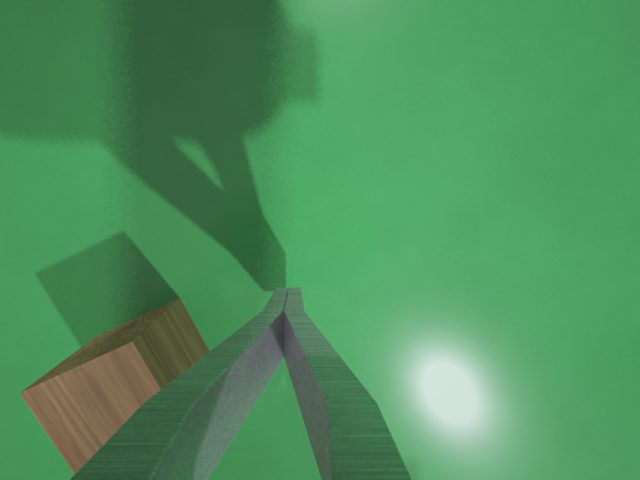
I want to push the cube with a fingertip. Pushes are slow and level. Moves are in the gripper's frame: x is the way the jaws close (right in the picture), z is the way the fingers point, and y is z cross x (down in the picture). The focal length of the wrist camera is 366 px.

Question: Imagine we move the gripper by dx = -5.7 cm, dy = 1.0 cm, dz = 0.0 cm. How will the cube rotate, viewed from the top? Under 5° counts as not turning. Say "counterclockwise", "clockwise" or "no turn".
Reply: counterclockwise

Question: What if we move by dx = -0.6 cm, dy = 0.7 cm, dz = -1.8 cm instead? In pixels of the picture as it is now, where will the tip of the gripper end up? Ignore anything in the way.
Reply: (267, 344)
